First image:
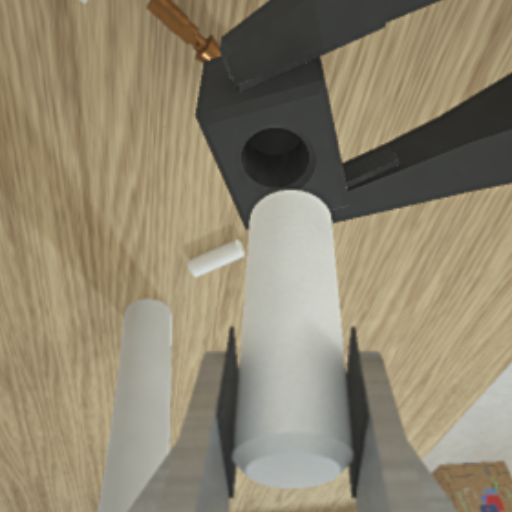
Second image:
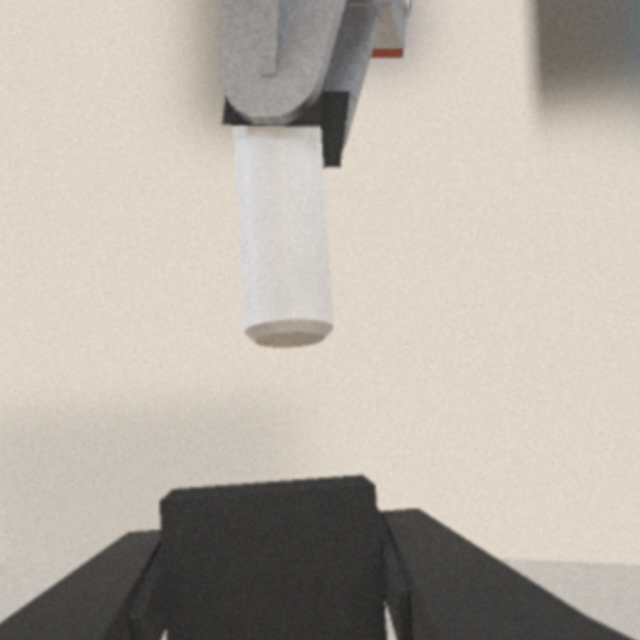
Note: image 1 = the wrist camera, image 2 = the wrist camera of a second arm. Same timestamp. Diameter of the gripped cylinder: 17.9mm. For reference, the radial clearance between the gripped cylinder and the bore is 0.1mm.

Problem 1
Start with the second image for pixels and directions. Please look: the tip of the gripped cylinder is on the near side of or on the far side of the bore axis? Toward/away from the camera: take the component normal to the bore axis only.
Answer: near side
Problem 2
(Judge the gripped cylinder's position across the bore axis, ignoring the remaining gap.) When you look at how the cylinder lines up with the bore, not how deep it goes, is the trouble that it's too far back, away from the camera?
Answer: No
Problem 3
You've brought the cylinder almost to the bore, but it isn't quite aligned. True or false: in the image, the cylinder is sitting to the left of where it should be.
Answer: False
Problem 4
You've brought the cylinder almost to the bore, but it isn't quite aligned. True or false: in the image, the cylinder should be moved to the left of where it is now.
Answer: True
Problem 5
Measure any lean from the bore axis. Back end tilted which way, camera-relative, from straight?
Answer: Away from the camera.
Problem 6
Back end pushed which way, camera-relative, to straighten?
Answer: Toward the camera.
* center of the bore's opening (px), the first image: (275, 162)
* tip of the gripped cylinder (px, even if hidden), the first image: (290, 218)
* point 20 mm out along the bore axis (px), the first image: (277, 210)
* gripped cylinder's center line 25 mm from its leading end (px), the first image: (291, 303)
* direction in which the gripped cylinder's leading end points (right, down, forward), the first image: [-0.01, -0.77, 0.63]
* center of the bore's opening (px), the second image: (283, 481)
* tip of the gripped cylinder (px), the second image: (289, 340)
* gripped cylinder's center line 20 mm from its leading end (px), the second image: (284, 244)
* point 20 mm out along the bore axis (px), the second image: (277, 382)
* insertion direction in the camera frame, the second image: [0.08, 0.99, -0.10]
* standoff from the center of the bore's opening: 27.7 mm
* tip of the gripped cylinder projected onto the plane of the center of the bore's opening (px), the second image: (299, 479)
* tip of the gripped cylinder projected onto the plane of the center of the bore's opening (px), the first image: (286, 148)
